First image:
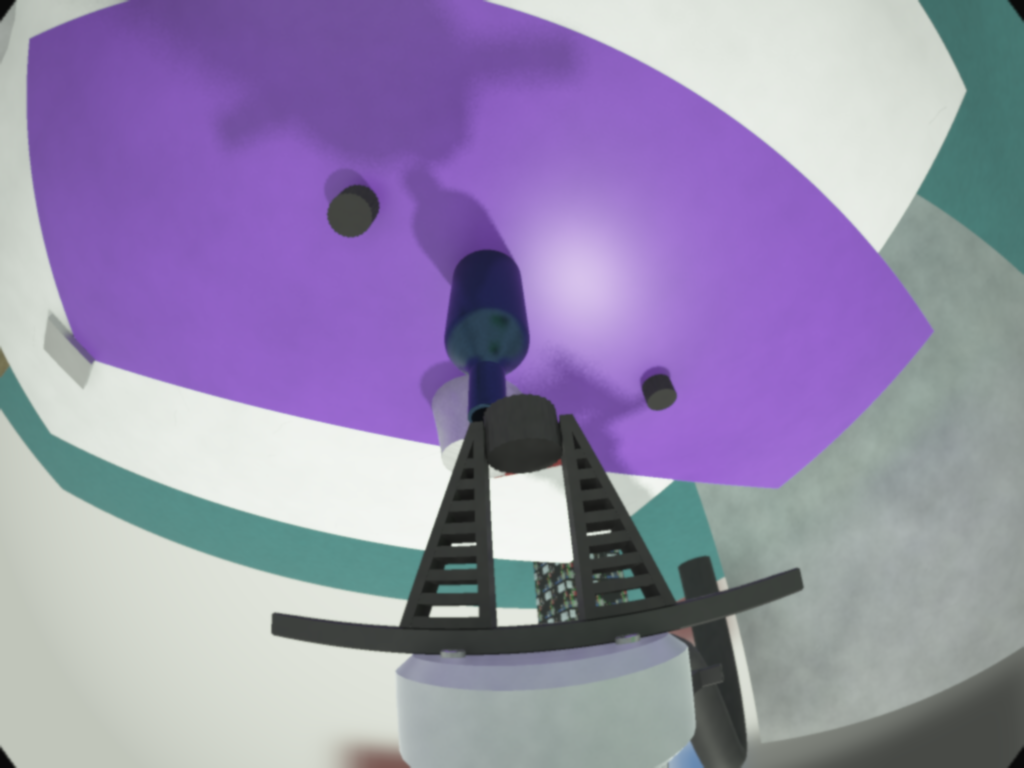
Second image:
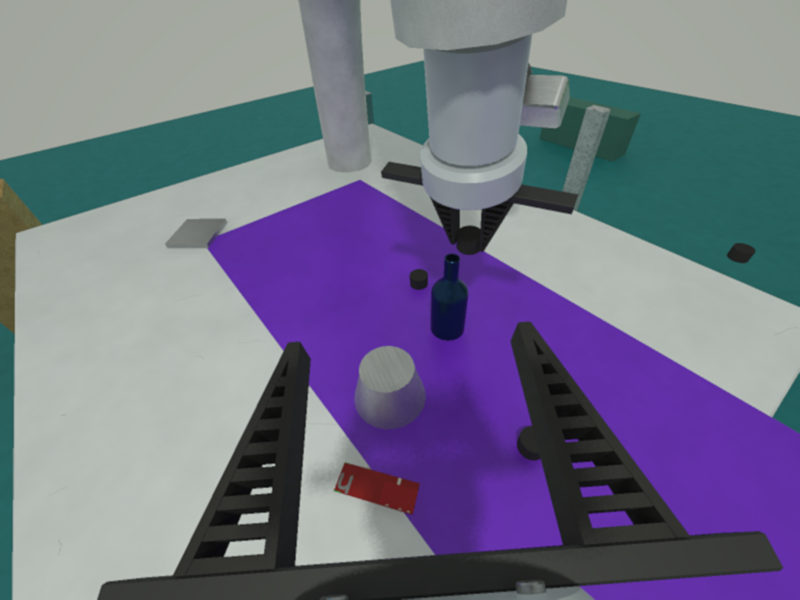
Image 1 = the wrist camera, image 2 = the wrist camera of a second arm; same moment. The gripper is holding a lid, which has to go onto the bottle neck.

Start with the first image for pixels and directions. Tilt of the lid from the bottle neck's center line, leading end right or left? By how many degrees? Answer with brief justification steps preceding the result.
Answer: Leading end at (519, 415)
10 mm back along its center line: (524, 448)
If it were straight, that would be at (522, 446)
The difference has a component of 1.5 px right
At about 4.02 px/mm, that's 1.5 / 4.02 = 0.4 mm
Its tail end leans asin(0.4 / 10) = 2° that way, so its leading end points left
=> 2 degrees left
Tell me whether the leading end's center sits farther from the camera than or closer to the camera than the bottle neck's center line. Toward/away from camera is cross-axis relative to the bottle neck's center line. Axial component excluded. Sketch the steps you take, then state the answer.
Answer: The first image: leading end at (519, 415), bottle neck at (487, 418)
The second image: leading end at (468, 246), bottle neck at (452, 257)
Let g be the gap along the axis, d the offset away from the first image's camera, and s the offset to the right in the first image
s ≈ 9.0 mm
In the first image it looks -0.6 mm out along the axis: 0.76 g + 0.65 d - 0.03 s = -0.6
In the second image it looks 9.4 mm out along the axis: 0.79 g - 0.57 d - 0.23 s = 9.4
Solving: g = 7.7 mm, d = -9.5 mm
=> closer
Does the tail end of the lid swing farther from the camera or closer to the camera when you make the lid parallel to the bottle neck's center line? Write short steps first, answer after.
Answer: Leading end at (519, 415)
10 mm back along its center line: (524, 448)
If it were straight, that would be at (522, 446)
The difference has a component of 2.9 px farther from the camera
At about 2.36 px/mm, that's 2.9 / 2.36 = 1.2 mm
Its tail end leans asin(1.2 / 10) = 7° that way, so its leading end points closer to the camera
=> closer
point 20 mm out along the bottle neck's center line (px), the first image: (488, 475)
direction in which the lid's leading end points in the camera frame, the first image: [-0.09, -0.78, 0.62]
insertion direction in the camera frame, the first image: [-0.05, -0.70, 0.71]
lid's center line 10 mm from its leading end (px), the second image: (469, 236)
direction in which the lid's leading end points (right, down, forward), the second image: [0.07, 0.62, 0.78]
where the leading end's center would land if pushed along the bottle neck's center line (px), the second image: (468, 254)
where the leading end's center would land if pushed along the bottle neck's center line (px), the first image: (518, 394)
